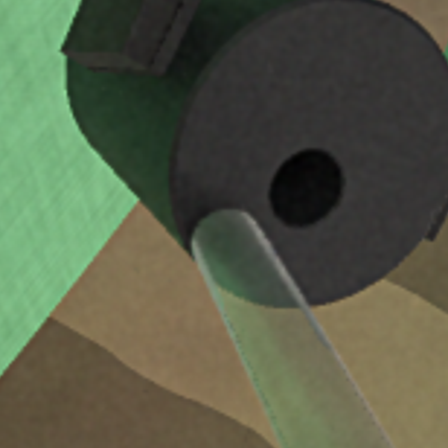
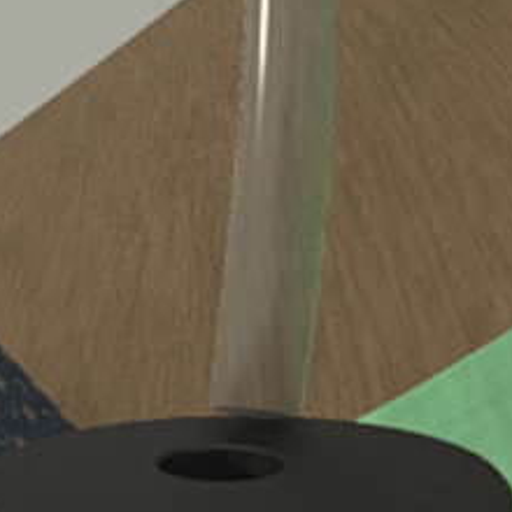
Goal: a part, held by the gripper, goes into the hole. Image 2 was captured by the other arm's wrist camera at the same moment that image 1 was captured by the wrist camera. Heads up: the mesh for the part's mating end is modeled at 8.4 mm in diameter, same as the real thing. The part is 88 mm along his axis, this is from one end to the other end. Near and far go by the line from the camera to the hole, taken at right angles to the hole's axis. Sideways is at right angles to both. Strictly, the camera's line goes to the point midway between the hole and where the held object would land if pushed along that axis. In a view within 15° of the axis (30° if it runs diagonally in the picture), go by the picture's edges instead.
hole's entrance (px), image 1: (307, 189)
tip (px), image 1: (224, 239)
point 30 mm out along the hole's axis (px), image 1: (429, 284)
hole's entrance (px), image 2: (221, 461)
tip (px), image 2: (253, 412)
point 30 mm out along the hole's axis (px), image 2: (221, 58)
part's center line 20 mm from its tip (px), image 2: (281, 180)
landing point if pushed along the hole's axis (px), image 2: (253, 424)
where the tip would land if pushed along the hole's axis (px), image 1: (221, 236)
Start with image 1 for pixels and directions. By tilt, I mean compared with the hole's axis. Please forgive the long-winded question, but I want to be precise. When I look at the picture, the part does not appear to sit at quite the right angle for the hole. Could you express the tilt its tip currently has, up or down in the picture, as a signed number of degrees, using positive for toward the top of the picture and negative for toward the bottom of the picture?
+6.0°
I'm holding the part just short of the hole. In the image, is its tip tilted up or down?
Up
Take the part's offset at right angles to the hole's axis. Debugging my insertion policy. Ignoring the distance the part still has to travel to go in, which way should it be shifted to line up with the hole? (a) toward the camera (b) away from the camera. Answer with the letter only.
b
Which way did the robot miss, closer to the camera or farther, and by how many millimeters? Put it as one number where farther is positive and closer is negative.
-5 mm
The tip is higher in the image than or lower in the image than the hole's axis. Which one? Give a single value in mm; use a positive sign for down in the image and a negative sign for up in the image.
11
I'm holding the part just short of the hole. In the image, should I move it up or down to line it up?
up
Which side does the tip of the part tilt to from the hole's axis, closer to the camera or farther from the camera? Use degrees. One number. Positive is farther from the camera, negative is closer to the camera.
7.9
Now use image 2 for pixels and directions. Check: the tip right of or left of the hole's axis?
right
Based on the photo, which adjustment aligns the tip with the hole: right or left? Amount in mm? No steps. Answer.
2 mm left
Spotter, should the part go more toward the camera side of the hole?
Yes
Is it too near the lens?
No
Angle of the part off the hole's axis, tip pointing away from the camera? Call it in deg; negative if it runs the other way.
-7.5
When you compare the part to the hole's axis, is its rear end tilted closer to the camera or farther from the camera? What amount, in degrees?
7.5 deg farther
